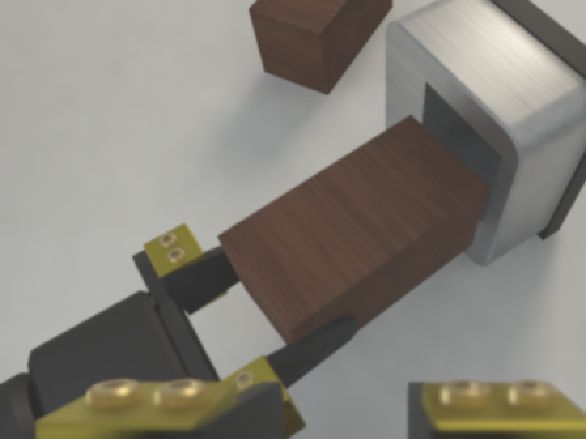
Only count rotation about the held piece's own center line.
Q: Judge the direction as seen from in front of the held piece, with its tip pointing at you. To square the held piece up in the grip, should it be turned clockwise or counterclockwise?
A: Clockwise
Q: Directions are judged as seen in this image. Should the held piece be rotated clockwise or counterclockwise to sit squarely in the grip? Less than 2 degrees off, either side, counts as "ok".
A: Counterclockwise
